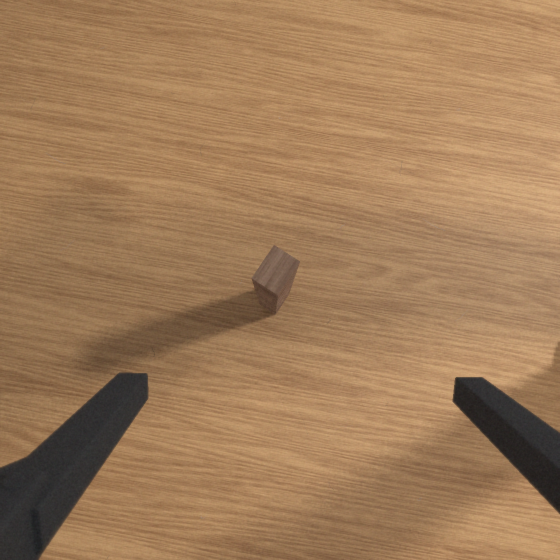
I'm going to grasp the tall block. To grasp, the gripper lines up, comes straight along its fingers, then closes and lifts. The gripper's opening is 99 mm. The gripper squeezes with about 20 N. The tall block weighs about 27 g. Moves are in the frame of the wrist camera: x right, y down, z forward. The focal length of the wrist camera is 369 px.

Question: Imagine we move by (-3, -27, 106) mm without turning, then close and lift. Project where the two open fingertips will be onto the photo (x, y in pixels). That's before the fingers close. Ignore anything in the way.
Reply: (206, 292) and (368, 294)

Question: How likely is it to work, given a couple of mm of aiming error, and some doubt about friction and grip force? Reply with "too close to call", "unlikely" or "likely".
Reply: likely

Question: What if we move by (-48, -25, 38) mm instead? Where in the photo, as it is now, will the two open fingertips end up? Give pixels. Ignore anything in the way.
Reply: (66, 300) and (299, 304)

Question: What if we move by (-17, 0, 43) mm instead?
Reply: (144, 357) and (369, 360)

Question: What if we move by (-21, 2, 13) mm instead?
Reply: (101, 379) and (377, 383)

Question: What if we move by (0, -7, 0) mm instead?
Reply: (148, 363) and (453, 367)

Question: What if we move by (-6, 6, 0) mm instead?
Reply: (130, 404) and (436, 407)

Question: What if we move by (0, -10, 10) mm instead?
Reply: (158, 349) and (440, 353)

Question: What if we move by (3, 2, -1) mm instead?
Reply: (156, 391) and (463, 395)
